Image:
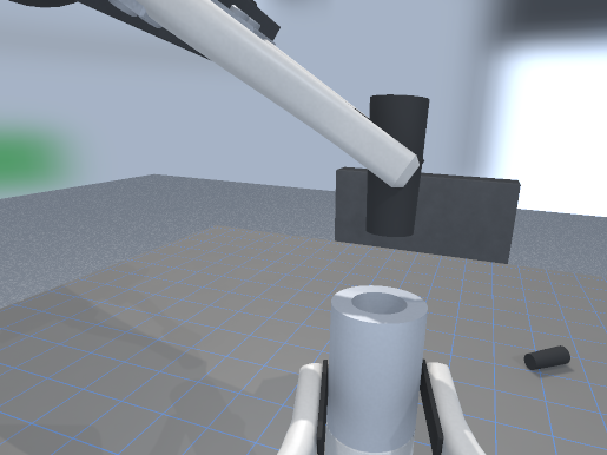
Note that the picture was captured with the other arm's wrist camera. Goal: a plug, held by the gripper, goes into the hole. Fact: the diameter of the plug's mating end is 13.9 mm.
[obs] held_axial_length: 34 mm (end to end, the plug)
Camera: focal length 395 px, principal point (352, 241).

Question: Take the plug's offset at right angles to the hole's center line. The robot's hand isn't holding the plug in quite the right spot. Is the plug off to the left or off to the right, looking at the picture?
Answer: It's off to the right.
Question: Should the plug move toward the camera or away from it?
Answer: toward
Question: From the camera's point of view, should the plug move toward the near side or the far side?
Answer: Toward the near side.
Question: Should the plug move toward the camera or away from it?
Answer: toward
